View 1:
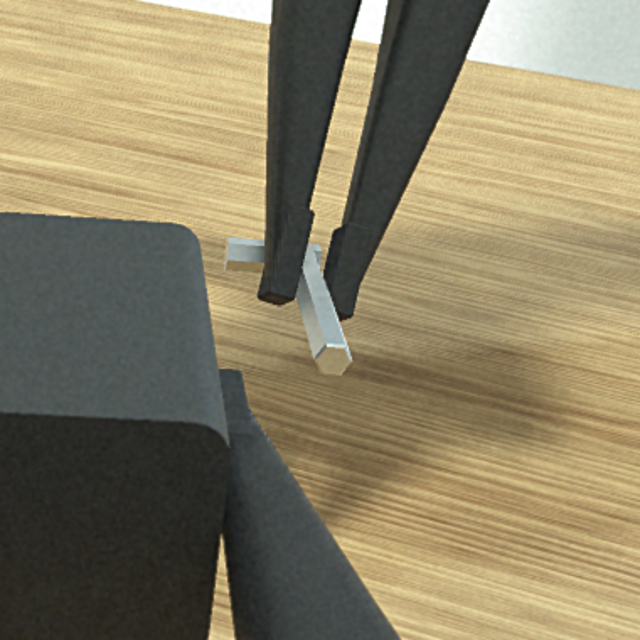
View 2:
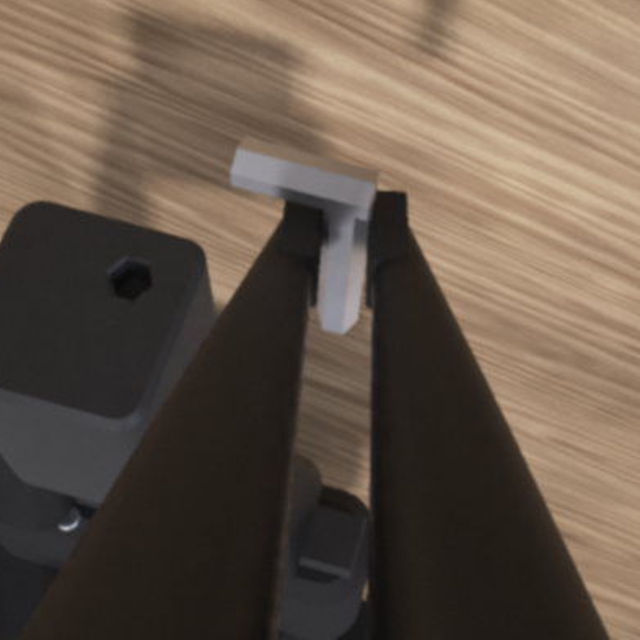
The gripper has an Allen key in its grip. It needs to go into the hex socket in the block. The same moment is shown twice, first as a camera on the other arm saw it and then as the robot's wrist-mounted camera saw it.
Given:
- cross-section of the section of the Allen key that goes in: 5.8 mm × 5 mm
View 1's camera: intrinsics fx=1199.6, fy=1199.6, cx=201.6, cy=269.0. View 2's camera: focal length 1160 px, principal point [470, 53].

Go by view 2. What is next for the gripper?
Shift the Allen key 28 mm left and 13 mm to the far side. Then guide it straight in.
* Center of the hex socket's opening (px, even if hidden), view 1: [122, 354]
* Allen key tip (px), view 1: [333, 360]
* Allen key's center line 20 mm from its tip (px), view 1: [315, 302]
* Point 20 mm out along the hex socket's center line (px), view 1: [122, 293]
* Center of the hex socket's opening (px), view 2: [130, 278]
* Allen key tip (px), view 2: [337, 316]
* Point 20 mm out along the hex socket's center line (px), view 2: [110, 217]
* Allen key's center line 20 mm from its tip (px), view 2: [343, 255]
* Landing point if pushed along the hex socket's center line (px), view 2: [336, 326]
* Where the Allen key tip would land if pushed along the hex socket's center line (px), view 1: [337, 374]
